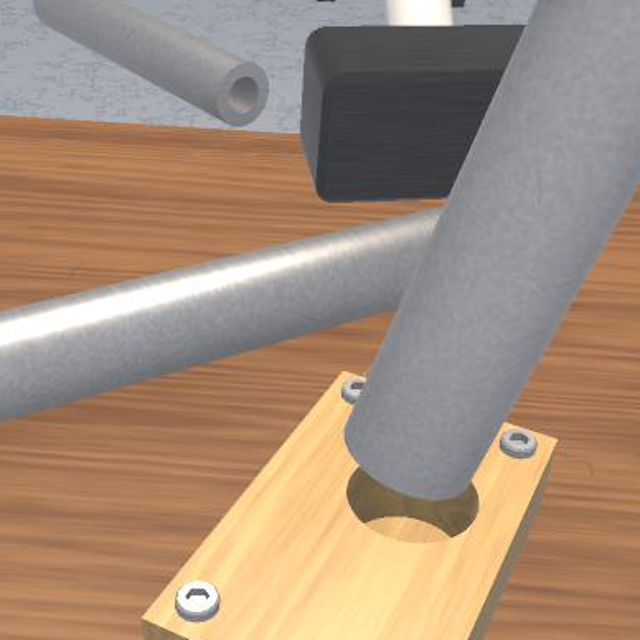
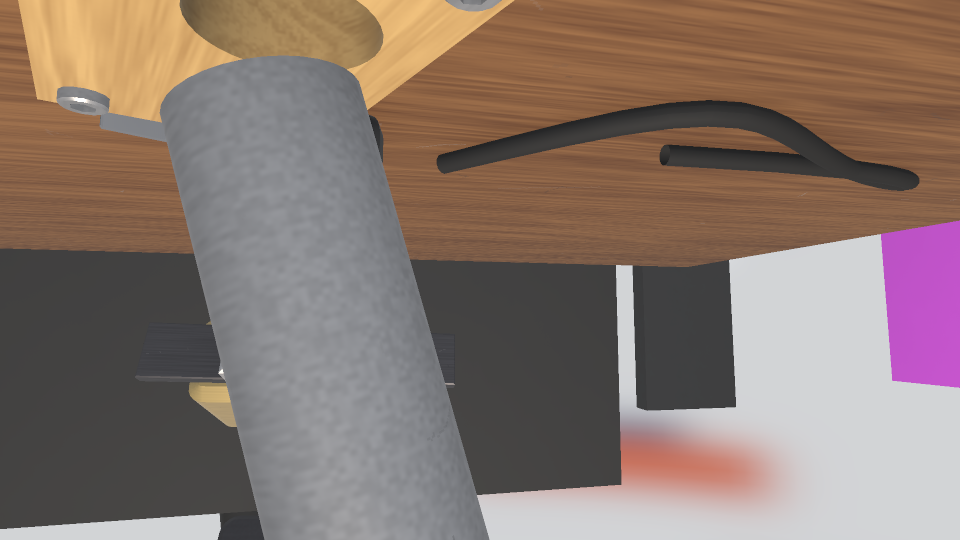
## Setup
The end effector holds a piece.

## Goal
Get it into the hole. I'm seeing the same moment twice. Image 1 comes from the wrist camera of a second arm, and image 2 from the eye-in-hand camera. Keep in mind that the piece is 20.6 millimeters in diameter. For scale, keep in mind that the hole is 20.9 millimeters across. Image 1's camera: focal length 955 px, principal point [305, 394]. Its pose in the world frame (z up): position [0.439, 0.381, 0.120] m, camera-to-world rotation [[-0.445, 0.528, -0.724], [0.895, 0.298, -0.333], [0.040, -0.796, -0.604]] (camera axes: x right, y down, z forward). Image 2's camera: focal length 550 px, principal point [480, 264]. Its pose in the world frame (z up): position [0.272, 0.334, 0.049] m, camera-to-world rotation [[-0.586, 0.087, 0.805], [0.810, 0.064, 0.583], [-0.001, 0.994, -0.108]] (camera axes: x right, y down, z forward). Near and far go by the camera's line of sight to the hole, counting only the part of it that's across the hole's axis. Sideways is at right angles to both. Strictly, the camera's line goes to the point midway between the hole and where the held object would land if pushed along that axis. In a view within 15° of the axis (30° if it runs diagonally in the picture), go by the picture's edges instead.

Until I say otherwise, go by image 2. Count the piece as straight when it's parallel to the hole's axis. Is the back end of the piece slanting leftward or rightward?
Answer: It slants rightward.
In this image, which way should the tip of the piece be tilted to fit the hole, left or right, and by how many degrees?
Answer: Right, 16 degrees
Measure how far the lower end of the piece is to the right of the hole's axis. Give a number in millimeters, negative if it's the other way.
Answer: -1.7
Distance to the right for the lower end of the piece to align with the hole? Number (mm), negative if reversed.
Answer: 1.7
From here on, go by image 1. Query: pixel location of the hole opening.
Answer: [412, 495]
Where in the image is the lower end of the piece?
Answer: [407, 452]
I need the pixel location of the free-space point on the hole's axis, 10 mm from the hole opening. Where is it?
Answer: [419, 446]
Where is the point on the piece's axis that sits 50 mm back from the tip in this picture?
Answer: [560, 150]
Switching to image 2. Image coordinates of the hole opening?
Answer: [287, 29]
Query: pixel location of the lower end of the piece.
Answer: [267, 107]
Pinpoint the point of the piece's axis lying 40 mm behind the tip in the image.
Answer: [364, 472]
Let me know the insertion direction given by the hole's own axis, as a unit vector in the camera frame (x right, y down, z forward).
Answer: [0.00, -0.99, 0.11]
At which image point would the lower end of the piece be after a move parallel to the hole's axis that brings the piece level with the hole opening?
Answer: [270, 29]
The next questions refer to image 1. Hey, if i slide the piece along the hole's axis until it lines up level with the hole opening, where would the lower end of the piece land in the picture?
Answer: [401, 495]
